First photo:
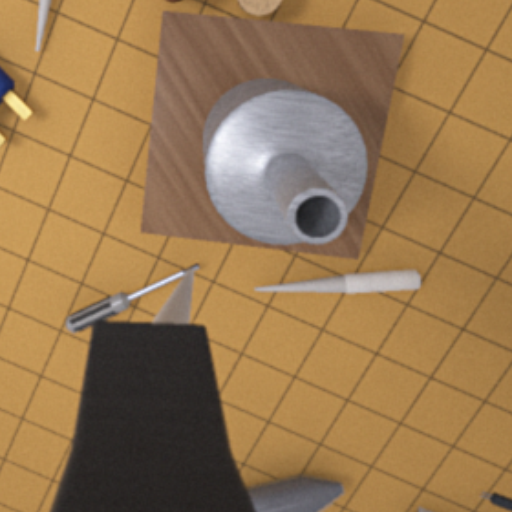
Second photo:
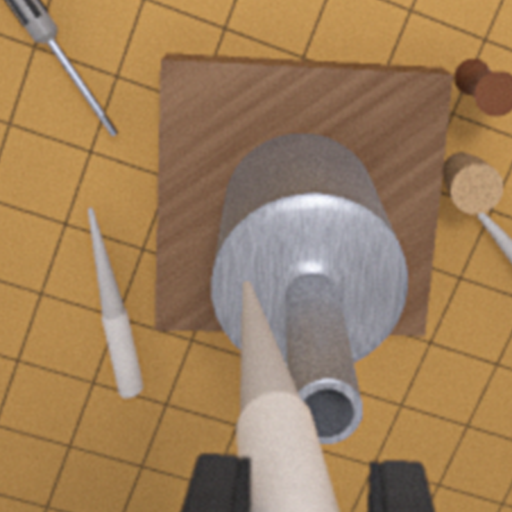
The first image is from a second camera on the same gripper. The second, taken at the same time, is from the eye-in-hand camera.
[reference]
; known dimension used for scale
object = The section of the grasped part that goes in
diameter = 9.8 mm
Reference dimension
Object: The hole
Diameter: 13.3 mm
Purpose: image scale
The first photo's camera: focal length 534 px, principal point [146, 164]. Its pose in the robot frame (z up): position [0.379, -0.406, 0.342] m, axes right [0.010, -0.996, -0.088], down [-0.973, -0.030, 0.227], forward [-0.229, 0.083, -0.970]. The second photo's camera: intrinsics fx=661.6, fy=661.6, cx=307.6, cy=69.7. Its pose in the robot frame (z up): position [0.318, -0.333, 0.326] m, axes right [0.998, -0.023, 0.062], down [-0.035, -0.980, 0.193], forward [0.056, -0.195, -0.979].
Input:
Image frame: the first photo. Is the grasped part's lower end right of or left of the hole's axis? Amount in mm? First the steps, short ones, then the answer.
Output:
Tip at [191, 271], hole at [317, 217]
Gap along the axis ≈ 4.4 mm
Pushed straight in, it lands at [191, 265]
Its miss has a component of 135.2 px left
Scale that way ≈ 3.35 px/mm
Offset = 135.2 / 3.35 = 40.4 mm
So: 40.4 mm left
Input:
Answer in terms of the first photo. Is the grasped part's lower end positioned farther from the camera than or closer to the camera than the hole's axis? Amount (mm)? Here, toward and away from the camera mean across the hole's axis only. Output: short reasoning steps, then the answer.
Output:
The first photo: tip at [191, 271], hole at [317, 217]
The second photo: tip at [246, 285], hole at [326, 413]
Let g be the gap along the axis, d the offset away from the first photo's camera, and s the offset to the right in the first photo
s ≈ -40.4 mm
In the first photo it looks -5.9 mm out along the axis: 0.38 g + 0.88 d + 0.3 s = -5.9
In the second photo it looks -27.0 mm out along the axis: 0.63 g + 0.17 d + 0.76 s = -27.0
Solving: g = 4.5 mm, d = 5.1 mm
So: 5.1 mm farther
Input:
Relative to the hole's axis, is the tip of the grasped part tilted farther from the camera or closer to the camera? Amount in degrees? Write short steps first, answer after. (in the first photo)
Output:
Tip at [191, 271]
30 mm back along its center line: [177, 309]
If it were straight, that would be at [190, 323]
The difference has a component of 15.7 px closer to the camera
At about 3.76 px/mm, that's 15.7 / 3.76 = 4.2 mm
Its tail end leans asin(4.2 / 30) = 8° that way, so its tip points farther from the camera
So: 8 deg farther
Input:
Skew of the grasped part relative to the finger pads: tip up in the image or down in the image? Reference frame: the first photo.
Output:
down
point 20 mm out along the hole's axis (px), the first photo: [335, 241]
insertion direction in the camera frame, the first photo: [0.09, -0.23, 0.97]
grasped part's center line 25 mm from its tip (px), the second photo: [257, 339]
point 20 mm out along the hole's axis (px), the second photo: [335, 480]
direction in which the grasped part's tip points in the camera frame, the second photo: [-0.17, -0.08, 0.98]
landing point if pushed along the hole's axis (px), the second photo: [247, 275]
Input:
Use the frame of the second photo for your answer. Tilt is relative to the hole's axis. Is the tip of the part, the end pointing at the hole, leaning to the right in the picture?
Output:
No
